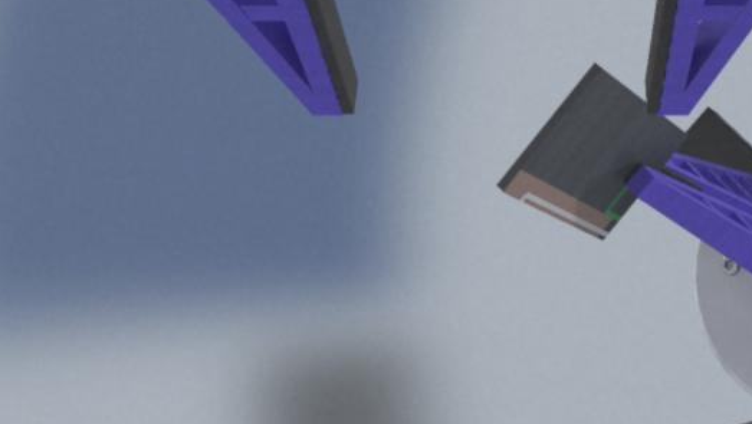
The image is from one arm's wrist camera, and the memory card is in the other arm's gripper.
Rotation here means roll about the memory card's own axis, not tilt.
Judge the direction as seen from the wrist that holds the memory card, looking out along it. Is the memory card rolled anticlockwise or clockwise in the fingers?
clockwise
